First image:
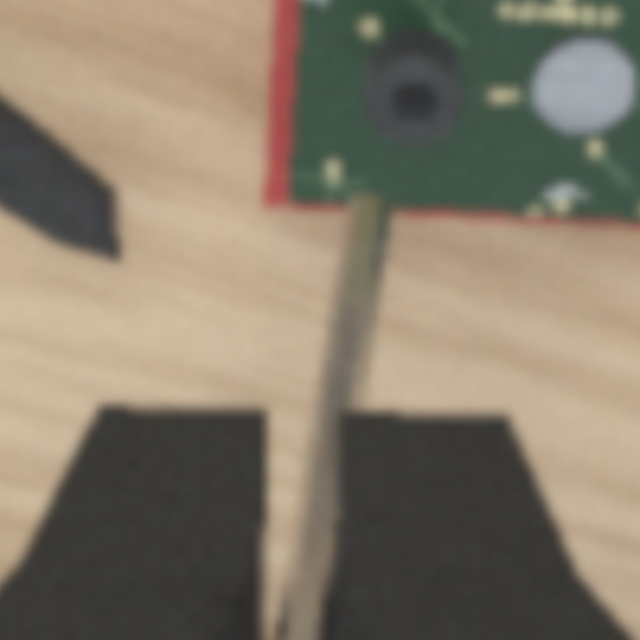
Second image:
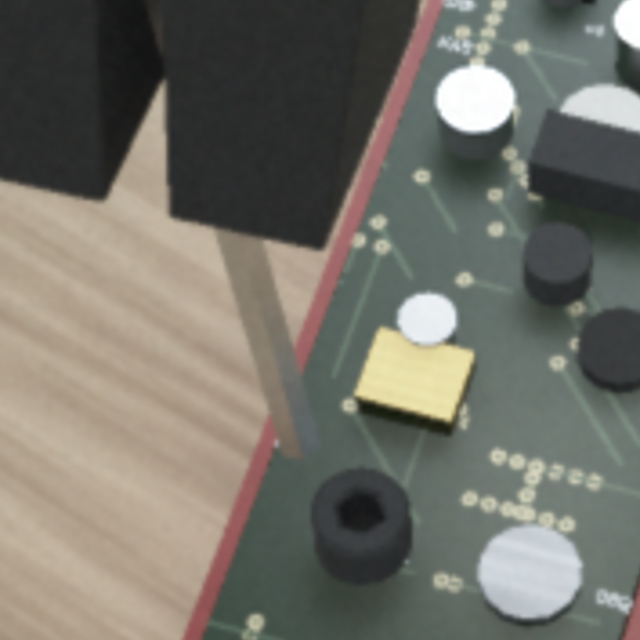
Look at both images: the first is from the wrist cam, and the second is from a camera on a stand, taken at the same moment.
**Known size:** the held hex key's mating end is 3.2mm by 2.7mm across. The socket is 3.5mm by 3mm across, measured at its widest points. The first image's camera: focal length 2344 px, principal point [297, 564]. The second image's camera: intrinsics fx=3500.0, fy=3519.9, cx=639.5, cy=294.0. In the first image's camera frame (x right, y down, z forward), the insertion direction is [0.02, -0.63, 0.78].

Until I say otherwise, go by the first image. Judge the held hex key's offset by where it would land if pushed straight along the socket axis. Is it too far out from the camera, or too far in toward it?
Too far out from the camera, 1.6 mm.
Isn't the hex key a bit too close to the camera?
No
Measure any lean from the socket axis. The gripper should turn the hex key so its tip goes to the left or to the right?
So the tip goes to the left.
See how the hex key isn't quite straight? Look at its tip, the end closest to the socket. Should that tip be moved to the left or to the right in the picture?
Left
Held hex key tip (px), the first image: [369, 209]
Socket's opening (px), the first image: [414, 103]
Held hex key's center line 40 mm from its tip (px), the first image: [313, 571]
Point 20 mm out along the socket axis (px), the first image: [421, 247]
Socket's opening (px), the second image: [360, 510]
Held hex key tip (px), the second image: [299, 442]
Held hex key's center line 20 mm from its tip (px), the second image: [254, 288]
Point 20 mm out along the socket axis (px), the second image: [346, 373]
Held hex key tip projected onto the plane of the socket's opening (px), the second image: [309, 522]
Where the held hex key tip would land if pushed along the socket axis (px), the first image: [368, 125]
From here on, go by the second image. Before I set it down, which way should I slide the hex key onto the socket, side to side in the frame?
Right
